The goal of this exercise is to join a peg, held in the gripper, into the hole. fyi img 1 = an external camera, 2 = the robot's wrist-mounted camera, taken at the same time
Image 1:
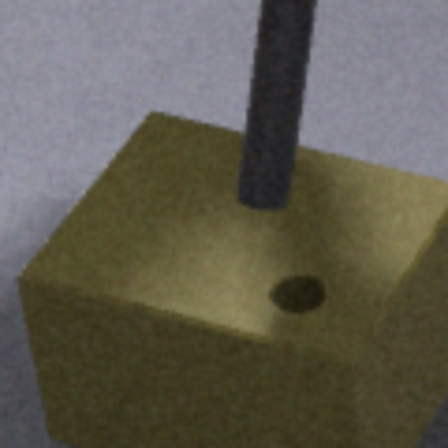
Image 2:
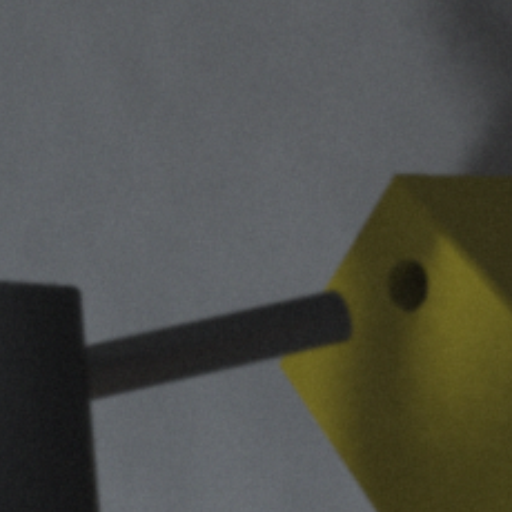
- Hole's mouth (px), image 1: (299, 293)
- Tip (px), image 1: (263, 199)
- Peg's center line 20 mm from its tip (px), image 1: (283, 46)
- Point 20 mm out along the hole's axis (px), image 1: (285, 168)
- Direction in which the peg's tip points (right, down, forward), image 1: [-0.17, 0.88, 0.45]
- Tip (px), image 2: (338, 315)
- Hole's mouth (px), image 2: (406, 284)
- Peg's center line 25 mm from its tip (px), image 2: (143, 360)
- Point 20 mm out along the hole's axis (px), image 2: (280, 287)
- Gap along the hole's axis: 13.2 mm
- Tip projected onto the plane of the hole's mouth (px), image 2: (421, 312)
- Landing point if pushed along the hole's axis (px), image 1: (272, 280)
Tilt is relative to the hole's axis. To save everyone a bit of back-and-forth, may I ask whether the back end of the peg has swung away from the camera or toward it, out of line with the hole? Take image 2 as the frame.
Away
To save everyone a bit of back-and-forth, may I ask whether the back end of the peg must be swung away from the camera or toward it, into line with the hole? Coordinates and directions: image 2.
Toward
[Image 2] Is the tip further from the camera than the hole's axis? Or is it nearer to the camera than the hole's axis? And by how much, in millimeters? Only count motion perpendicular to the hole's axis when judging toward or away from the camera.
Nearer, 2.2 mm
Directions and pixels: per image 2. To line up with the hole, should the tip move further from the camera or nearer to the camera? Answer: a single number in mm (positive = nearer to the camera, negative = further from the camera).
-2.2
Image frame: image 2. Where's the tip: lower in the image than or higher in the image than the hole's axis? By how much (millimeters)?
Lower, 3.6 mm
